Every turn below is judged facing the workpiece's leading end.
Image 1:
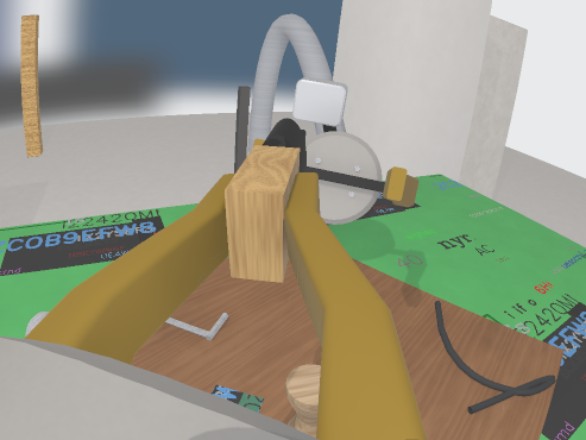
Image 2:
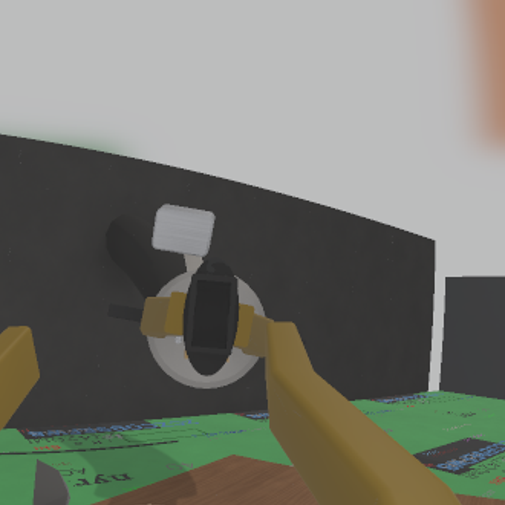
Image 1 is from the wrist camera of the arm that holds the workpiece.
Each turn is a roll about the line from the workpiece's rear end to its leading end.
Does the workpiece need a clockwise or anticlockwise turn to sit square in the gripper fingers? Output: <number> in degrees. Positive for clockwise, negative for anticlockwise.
6
